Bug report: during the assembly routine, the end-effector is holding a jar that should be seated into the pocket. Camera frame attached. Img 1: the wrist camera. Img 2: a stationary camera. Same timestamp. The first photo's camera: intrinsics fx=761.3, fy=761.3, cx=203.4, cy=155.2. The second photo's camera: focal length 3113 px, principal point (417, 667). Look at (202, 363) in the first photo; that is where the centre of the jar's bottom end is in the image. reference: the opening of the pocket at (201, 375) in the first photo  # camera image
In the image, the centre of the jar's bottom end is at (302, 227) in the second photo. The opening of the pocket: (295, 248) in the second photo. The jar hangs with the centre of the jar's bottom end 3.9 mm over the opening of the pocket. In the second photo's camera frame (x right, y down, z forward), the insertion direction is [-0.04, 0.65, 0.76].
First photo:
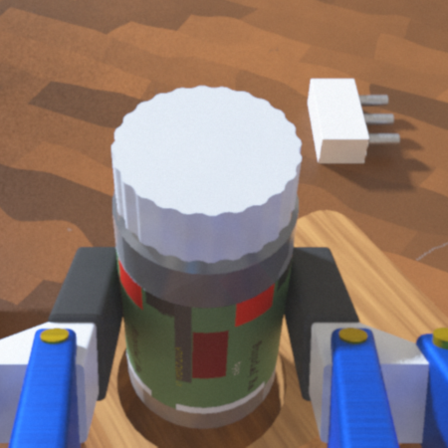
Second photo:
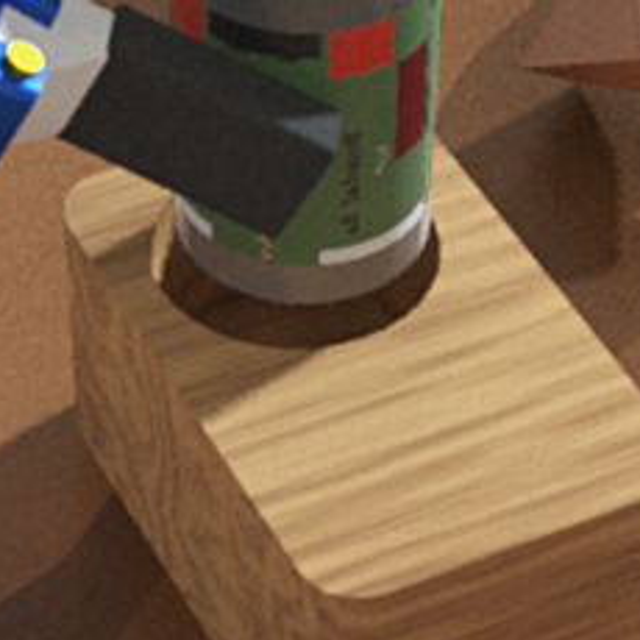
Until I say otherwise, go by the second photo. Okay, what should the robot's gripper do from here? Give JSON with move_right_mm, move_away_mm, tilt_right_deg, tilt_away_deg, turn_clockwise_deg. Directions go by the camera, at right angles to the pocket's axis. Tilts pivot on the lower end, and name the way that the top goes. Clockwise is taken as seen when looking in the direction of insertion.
{"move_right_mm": -1.0, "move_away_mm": 0.1, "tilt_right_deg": 0, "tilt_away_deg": 0, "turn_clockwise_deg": 0}
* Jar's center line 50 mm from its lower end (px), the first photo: (205, 224)
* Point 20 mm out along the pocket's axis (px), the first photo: (202, 328)
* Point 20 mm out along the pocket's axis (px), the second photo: (296, 136)
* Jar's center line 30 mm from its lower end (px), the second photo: (304, 54)
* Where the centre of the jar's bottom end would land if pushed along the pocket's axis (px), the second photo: (302, 248)
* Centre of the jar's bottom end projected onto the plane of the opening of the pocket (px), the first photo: (202, 372)
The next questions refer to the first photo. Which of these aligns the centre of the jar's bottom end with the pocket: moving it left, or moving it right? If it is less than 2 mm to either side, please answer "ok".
ok
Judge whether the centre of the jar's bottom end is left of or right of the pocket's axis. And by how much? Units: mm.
Right, 0.1 mm
